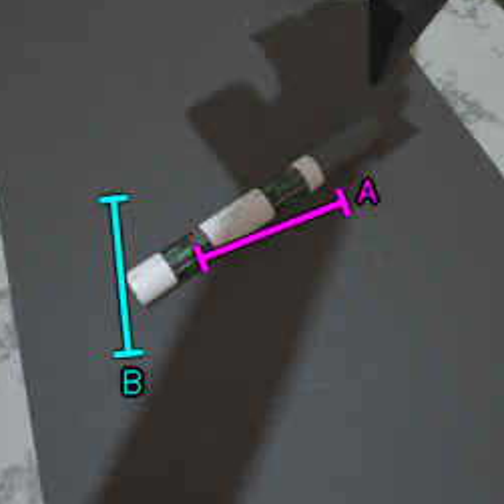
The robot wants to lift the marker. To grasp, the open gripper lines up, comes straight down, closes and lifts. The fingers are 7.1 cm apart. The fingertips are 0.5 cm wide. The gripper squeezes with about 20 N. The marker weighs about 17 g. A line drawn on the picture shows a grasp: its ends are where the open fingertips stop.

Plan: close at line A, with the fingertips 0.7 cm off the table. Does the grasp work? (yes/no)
no
